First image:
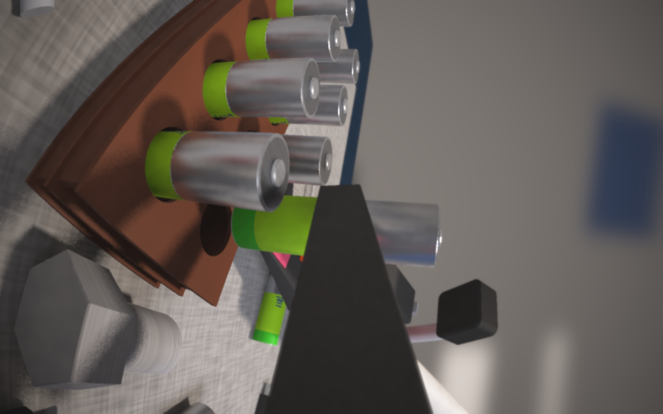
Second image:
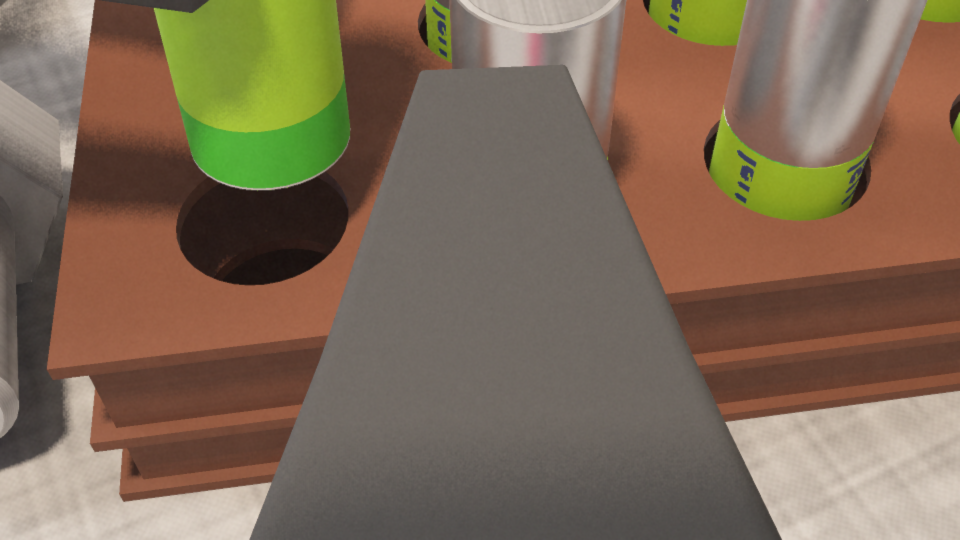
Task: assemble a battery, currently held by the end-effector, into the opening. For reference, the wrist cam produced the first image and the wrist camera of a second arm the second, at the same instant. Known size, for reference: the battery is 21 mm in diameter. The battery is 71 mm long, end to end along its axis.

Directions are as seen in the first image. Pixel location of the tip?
(244, 220)
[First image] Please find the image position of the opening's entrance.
(217, 226)
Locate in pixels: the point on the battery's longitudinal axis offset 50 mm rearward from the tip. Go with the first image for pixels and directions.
(376, 231)
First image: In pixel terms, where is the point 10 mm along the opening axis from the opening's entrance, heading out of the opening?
(238, 230)
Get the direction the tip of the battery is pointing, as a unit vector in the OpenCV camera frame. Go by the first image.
[-0.97, -0.06, 0.25]
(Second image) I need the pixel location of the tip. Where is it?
(271, 138)
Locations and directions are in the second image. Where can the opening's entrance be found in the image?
(262, 218)
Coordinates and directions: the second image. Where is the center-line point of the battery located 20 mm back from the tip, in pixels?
(247, 9)
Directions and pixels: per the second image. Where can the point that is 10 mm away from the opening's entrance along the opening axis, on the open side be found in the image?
(250, 167)
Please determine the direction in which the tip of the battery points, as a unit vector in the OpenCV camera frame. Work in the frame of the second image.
[0.00, 0.68, 0.73]
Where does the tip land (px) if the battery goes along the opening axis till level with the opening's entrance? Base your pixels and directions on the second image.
(285, 201)
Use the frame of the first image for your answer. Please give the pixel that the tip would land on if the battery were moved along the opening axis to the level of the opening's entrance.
(217, 216)
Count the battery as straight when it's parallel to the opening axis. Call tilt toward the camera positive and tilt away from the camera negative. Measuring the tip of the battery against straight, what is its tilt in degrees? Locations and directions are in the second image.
+4°
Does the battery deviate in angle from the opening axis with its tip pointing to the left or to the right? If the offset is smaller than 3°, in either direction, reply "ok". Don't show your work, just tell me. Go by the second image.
ok
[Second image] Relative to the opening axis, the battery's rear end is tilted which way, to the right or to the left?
right
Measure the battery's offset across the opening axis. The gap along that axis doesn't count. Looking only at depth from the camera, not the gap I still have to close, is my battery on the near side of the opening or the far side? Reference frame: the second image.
It's on the far side.
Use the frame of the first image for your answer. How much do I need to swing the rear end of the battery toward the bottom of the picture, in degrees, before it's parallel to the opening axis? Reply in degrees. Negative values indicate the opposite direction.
3
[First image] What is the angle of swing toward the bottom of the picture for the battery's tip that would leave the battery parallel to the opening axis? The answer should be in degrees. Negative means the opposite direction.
-3
